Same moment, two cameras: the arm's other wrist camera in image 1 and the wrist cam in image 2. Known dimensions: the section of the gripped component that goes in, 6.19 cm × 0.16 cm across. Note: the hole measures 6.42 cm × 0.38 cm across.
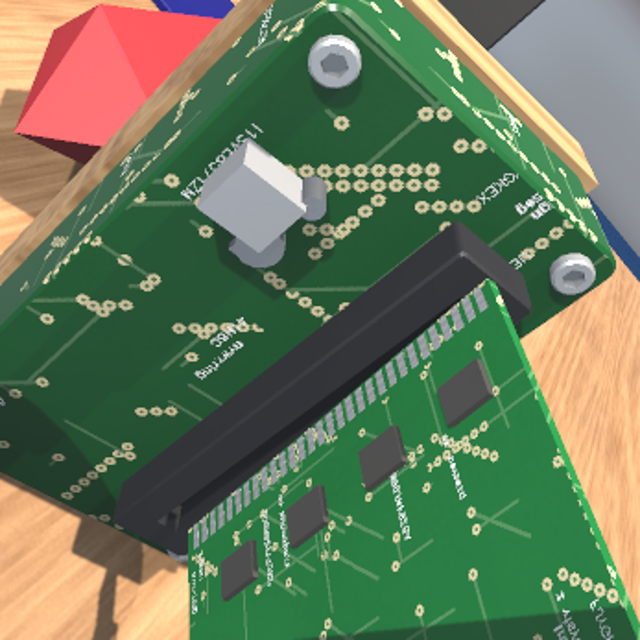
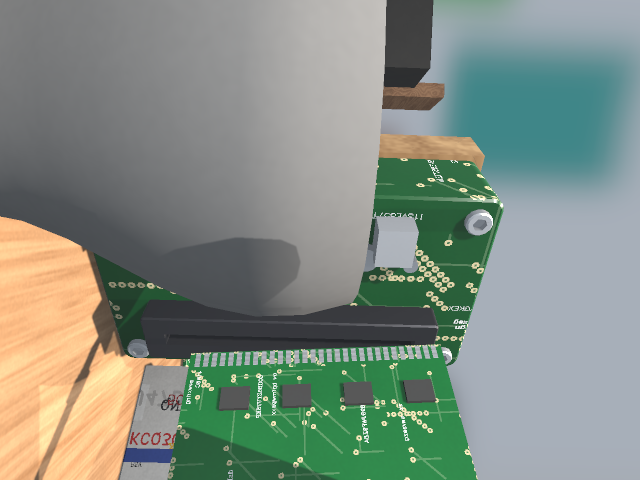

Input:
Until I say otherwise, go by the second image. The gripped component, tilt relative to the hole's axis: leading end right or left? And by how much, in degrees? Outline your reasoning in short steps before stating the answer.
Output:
Leading end at (316, 349)
20 mm back along its center line: (320, 429)
If it were straight, that would be at (316, 422)
The difference has a component of 4.8 px right
At about 4.64 px/mm, that's 4.8 / 4.64 = 1.0 mm
Its tail end leans asin(1.0 / 20) = 3° that way, so its leading end points left
=> 3 degrees left
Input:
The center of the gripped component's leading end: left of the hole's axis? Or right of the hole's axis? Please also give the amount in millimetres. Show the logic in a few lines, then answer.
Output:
Leading end at (316, 349), hole at (290, 343)
Gap along the axis ≈ 3.5 mm
Pushed straight in, it lands at (317, 339)
Its miss has a component of 26.5 px right
Scale that way ≈ 3.89 px/mm
Offset = 26.5 / 3.89 = 6.8 mm
=> 6.8 mm right
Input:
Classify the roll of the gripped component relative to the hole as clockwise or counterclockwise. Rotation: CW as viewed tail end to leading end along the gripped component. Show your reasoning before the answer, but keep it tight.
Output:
Across its leading end, its midline runs from (196, 354) to (435, 345)
Matched to the hole, that would run from (195, 351) to (434, 348)
So it's rolled about 2° counterclockwise
=> Counterclockwise
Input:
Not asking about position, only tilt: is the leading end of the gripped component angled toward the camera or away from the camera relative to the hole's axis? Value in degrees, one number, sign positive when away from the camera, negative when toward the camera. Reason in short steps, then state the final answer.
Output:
If it were straight, the gripped component would be seen about 48° from end-on
It's seen about 58° from end-on
Its tail end leans 58 - 48 = 10° away from the camera, so its leading end points toward the camera
=> -10
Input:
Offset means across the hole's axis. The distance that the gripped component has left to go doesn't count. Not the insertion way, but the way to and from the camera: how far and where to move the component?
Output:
1.6 mm farther from the camera
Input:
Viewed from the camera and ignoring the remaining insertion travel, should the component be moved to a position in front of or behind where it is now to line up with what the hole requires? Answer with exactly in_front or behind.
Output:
behind
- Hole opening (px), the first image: (303, 427)
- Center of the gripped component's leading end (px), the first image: (327, 417)
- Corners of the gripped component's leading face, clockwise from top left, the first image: (192, 525), (480, 282), (489, 287), (201, 528)
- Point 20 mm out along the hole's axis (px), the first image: (296, 553)
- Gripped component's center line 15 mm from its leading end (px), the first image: (343, 516)
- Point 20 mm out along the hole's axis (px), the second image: (285, 411)
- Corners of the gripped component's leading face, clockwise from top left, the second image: (195, 352), (436, 343), (434, 347), (196, 356)
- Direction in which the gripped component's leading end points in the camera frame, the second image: [-0.04, -0.69, 0.72]
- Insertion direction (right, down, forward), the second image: [0.00, -0.56, 0.83]
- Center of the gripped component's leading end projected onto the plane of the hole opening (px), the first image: (328, 398)
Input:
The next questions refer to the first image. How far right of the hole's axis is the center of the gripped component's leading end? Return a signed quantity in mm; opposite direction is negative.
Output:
3.4
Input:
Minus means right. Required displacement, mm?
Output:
3.4 mm
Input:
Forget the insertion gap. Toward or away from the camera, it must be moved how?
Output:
Away from the camera
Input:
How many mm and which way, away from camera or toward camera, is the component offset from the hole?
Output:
6.1 mm toward the camera.
